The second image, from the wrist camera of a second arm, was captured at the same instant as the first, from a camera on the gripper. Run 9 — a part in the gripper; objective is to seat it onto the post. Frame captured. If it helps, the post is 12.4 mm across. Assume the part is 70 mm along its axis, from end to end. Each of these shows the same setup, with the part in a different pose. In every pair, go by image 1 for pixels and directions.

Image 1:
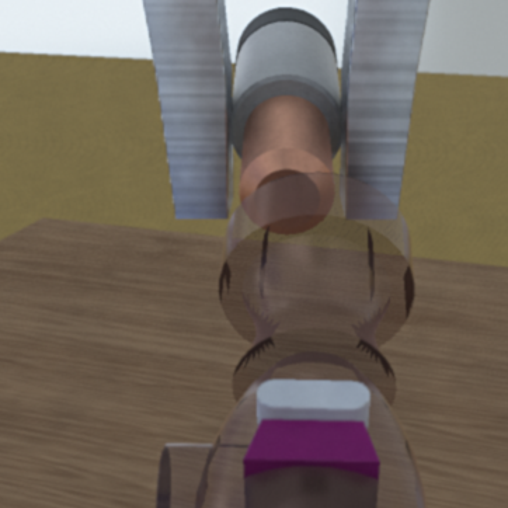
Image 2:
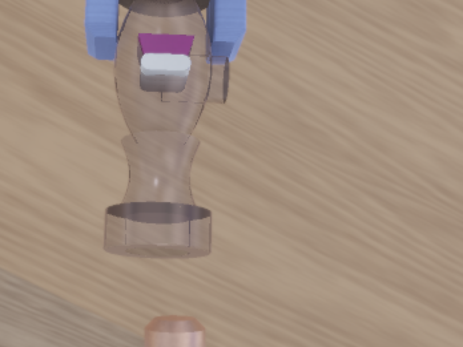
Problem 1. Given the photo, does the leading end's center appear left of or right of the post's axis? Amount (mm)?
3.6 mm right
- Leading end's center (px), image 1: (317, 248)
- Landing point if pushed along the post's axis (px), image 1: (315, 198)
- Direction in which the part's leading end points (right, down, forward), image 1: [0.00, -0.65, 0.76]

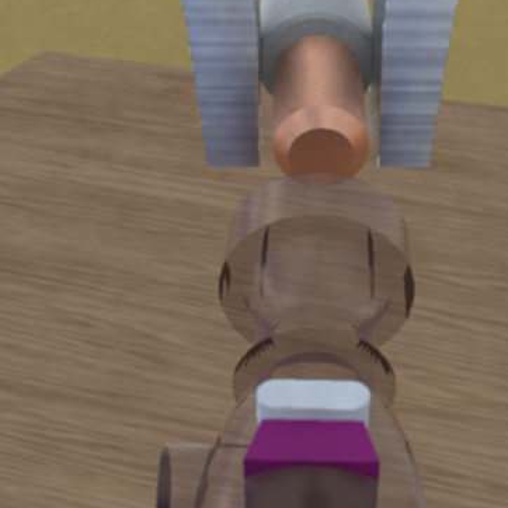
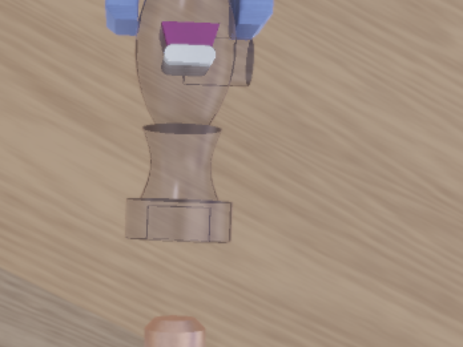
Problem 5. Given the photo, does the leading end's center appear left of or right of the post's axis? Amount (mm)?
0.9 mm left
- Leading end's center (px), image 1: (317, 248)
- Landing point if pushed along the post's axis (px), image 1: (314, 172)
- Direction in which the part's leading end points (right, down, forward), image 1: [0.00, -0.65, 0.76]

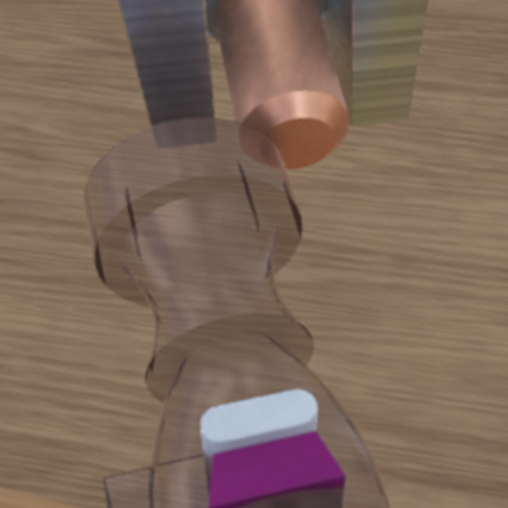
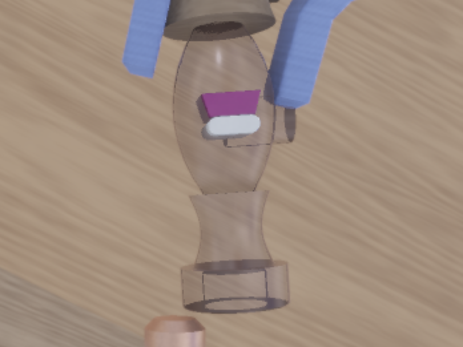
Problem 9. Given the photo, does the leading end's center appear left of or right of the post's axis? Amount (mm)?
12.9 mm left
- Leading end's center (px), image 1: (185, 188)
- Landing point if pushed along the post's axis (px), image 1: (183, 171)
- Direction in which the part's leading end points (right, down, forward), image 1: [-0.27, -0.79, 0.55]

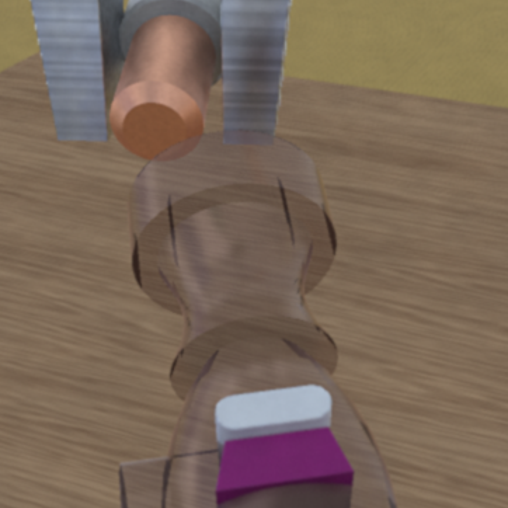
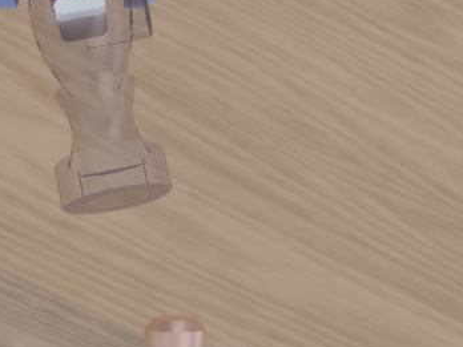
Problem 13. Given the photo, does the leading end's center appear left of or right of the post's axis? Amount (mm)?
10.0 mm right
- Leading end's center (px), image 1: (226, 202)
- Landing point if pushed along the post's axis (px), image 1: (241, 93)
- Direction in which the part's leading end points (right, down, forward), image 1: [-0.19, -0.76, 0.62]

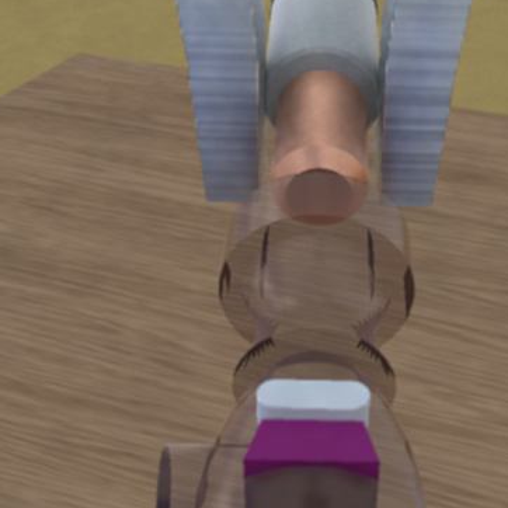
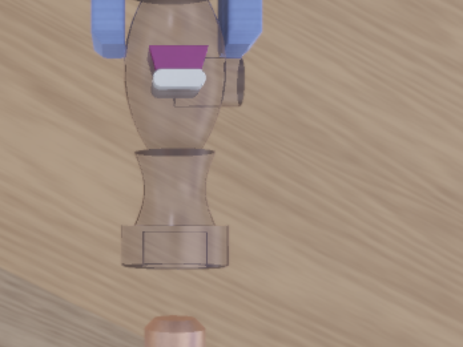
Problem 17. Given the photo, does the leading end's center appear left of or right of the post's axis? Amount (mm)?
0.0 mm
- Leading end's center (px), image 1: (317, 248)
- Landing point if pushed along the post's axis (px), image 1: (319, 195)
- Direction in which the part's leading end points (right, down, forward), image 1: [0.00, -0.65, 0.76]
